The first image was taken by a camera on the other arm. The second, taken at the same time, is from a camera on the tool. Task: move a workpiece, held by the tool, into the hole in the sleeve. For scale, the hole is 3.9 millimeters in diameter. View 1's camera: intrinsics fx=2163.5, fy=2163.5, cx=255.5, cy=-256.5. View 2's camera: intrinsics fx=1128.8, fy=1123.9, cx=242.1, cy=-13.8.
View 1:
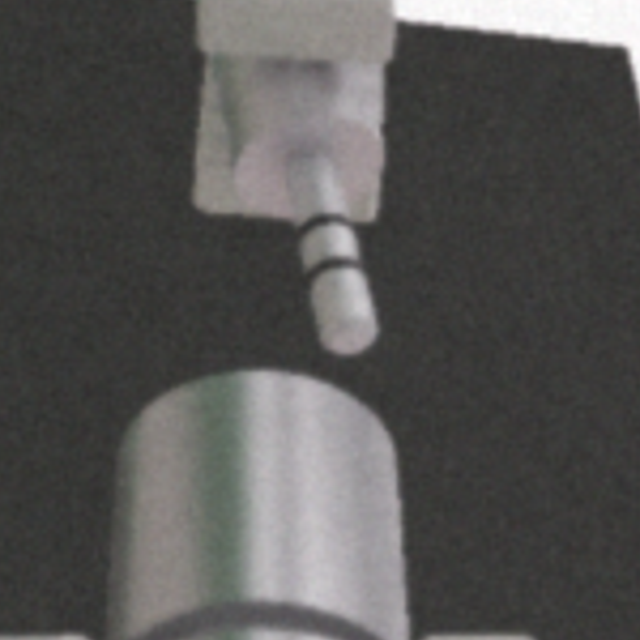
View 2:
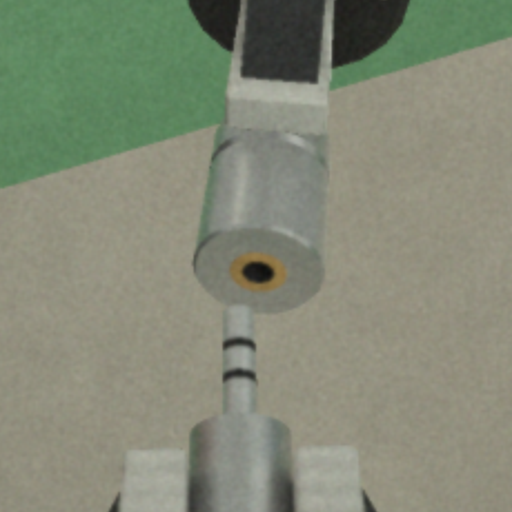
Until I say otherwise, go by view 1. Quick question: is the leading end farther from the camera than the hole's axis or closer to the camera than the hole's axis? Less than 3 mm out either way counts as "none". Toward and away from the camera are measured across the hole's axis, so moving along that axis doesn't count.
none
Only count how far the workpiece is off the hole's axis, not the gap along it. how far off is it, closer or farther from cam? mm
farther, 1.6 mm
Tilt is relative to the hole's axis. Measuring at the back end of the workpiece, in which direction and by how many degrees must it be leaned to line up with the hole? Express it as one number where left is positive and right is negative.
-8.8°
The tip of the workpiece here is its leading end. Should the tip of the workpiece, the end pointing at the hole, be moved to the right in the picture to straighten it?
No
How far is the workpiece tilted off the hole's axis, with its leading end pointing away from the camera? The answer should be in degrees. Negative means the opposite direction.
7.0
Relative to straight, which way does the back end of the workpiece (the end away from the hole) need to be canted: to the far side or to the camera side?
Far side
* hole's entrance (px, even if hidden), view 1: (256, 464)
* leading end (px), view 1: (350, 341)
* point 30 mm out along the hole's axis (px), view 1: (254, 113)
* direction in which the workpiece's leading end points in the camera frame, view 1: [0.16, 0.60, -0.78]
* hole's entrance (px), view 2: (258, 272)
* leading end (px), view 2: (238, 310)
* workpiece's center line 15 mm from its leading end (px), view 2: (240, 446)
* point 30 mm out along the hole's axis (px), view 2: (231, 510)
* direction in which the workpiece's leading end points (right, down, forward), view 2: [-0.02, -0.69, 0.72]
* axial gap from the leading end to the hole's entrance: 10.6 mm
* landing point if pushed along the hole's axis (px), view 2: (247, 237)
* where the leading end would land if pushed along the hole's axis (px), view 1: (358, 481)
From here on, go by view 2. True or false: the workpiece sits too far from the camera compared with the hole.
False
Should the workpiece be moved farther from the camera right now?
Yes
